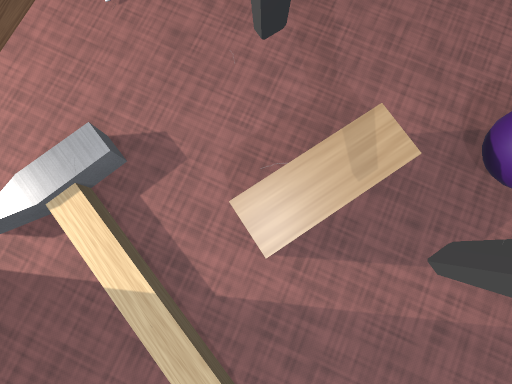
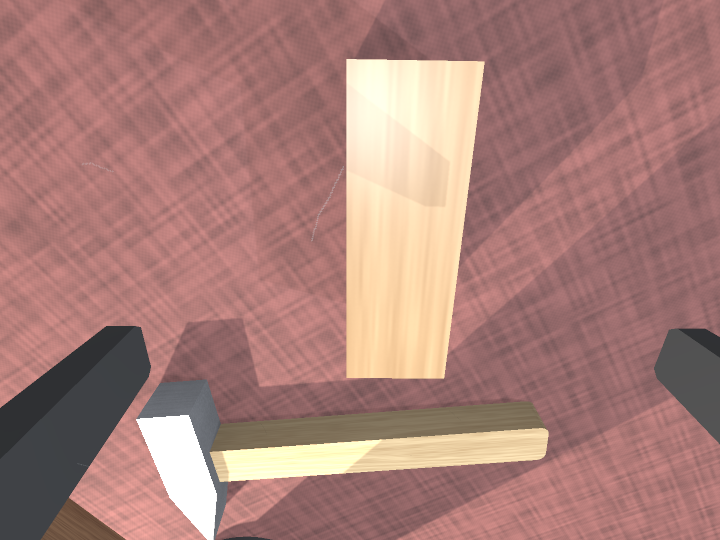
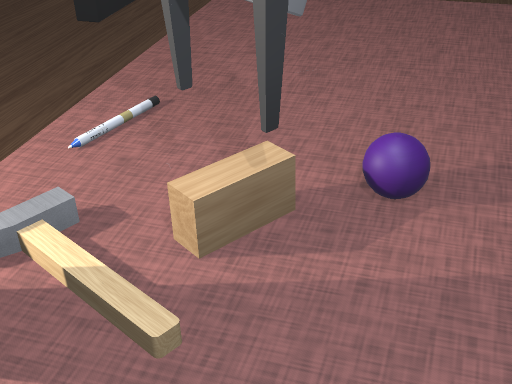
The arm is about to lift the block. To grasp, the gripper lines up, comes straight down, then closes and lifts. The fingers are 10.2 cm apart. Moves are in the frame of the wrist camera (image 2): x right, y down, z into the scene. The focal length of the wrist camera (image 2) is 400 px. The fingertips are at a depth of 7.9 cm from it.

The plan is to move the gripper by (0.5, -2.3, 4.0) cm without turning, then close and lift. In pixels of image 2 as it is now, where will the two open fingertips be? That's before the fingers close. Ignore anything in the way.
(236, 243) and (578, 246)

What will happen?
The fingers miss it, and close on air.
